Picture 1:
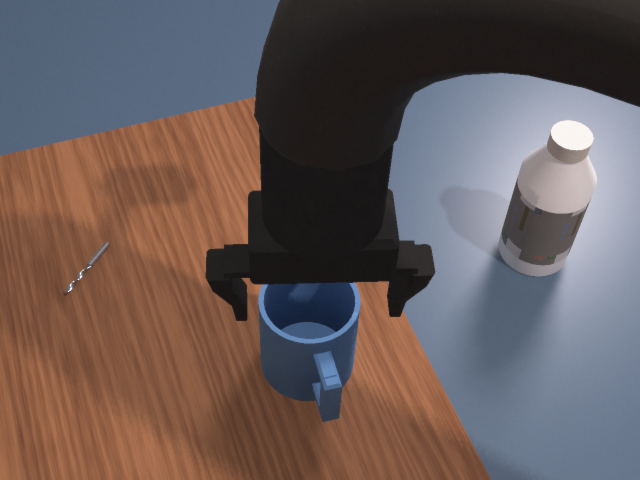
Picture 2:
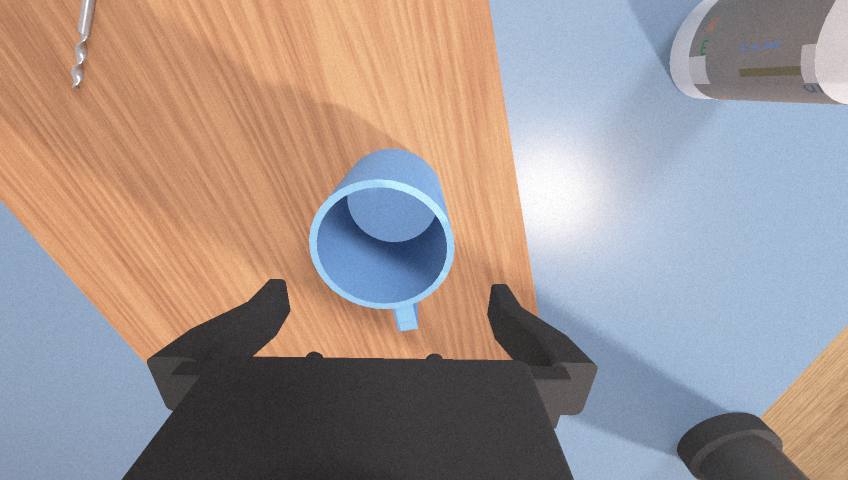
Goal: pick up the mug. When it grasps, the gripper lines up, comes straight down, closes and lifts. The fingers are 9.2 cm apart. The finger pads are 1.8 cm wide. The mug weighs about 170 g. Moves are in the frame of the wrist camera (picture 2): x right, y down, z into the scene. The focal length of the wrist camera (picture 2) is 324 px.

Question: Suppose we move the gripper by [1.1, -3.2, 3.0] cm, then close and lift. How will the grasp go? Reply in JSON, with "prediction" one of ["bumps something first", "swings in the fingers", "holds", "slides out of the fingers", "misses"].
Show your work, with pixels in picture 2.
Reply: Open fingertips: [331, 228] and [497, 233]
Their height above the table: 5.3 cm
Way in: a finger hits the mug at [317, 241].
Answer: {"prediction": "bumps something first"}
